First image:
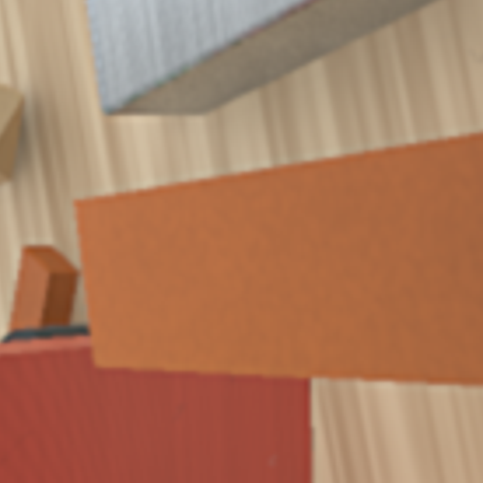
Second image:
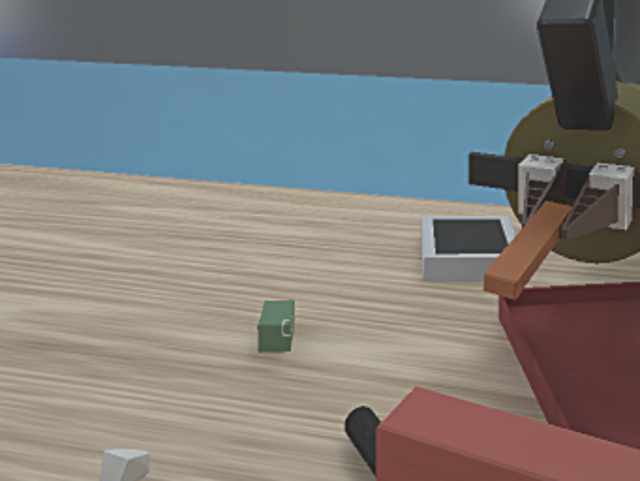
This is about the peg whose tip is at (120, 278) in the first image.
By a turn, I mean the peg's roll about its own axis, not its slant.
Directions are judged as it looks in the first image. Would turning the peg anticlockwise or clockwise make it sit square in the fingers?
Clockwise

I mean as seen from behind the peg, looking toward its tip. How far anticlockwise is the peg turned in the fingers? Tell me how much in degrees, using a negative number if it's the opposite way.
4

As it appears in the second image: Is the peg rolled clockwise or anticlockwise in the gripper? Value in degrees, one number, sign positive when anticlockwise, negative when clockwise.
-4
